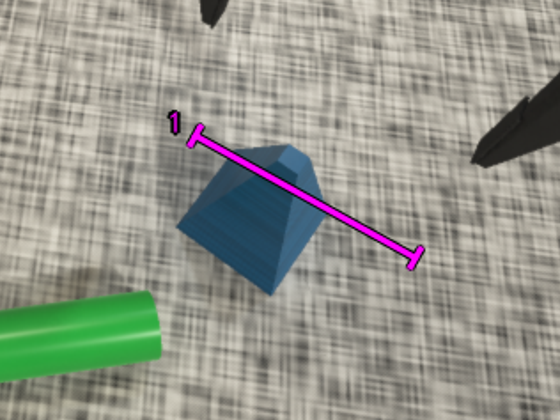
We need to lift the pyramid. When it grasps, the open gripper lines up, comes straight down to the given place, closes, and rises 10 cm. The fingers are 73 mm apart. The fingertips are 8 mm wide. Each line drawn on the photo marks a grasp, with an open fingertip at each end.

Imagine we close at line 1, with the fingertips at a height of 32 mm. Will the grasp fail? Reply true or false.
false
